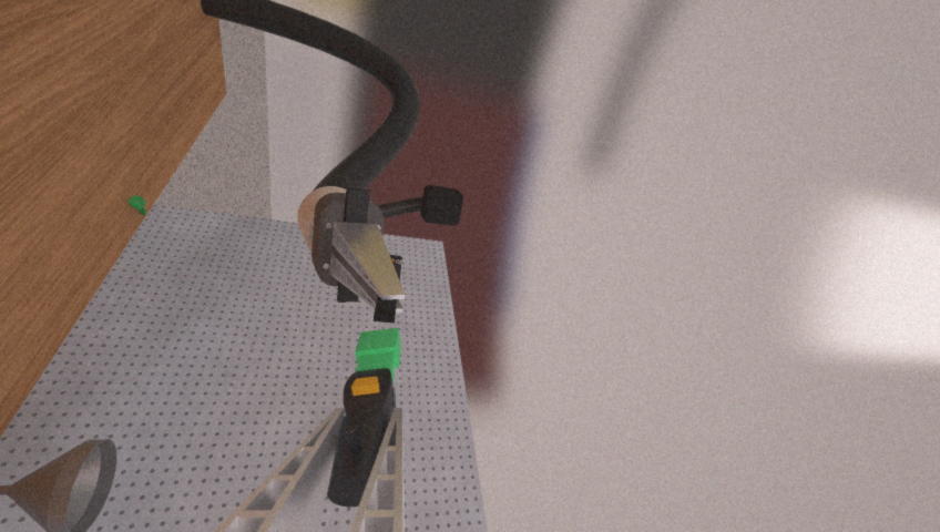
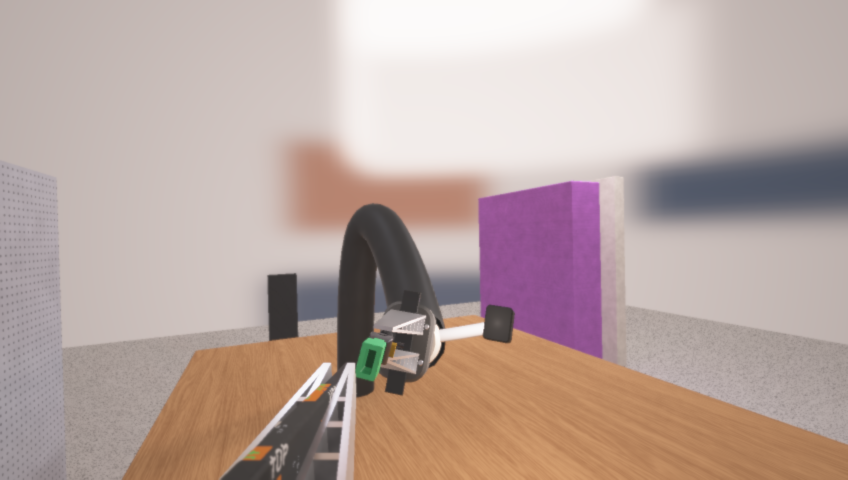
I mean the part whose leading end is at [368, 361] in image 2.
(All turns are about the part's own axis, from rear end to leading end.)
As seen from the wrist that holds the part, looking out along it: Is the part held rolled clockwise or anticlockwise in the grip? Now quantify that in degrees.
Anticlockwise, 4°

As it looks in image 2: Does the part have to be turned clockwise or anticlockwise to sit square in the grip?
Anticlockwise
